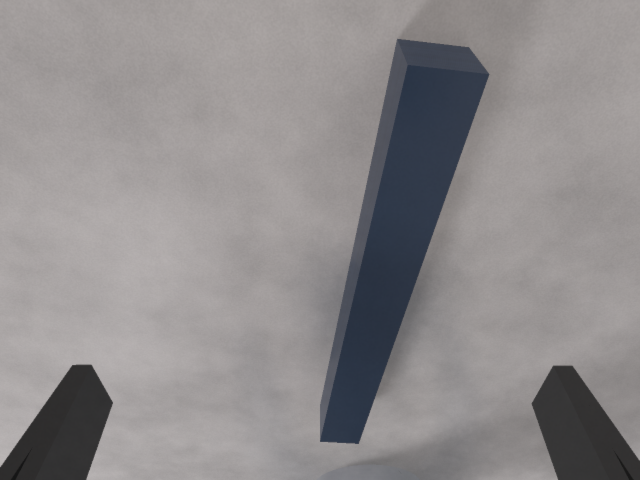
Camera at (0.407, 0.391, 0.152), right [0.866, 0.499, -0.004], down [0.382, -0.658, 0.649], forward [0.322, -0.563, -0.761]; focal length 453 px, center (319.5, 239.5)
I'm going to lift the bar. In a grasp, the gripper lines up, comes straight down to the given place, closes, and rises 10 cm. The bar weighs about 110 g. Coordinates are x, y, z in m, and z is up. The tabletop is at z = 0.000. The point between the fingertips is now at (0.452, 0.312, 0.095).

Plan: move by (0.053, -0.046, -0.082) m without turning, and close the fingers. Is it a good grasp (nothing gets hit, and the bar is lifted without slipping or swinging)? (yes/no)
yes
